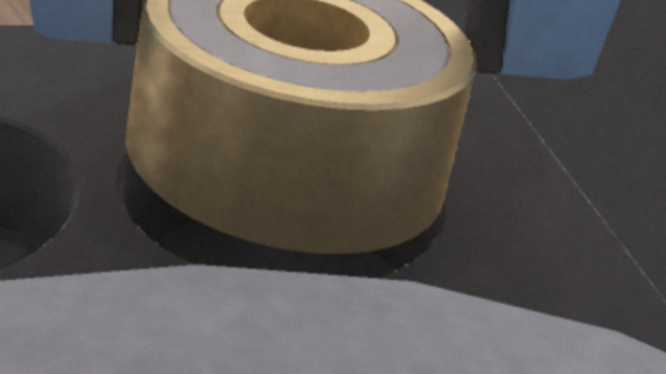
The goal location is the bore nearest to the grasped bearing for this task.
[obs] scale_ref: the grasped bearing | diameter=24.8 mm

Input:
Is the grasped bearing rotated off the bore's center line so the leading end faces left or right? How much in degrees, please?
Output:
5.6° left
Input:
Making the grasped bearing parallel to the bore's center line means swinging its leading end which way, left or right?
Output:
right
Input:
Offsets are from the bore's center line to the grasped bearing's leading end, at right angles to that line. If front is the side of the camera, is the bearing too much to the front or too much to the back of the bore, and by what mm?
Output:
Too much to the front, 2.6 mm.
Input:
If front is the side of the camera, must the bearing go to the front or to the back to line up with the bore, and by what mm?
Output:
To the back, 2.6 mm.
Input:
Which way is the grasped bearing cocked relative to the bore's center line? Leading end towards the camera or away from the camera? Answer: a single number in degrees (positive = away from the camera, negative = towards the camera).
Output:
0.1
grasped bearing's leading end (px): x=281, y=155
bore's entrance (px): x=277, y=185
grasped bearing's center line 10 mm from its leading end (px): x=302, y=42
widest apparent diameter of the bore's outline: 323 px
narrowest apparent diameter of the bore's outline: 170 px
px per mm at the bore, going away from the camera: 6.5
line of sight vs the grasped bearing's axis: 59.6°
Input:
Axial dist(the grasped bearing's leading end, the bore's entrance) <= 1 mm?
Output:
no
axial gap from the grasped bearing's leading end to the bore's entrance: 4.4 mm
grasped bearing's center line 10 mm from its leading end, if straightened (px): x=289, y=40
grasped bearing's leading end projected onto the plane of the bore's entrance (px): x=278, y=202
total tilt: 5.6°
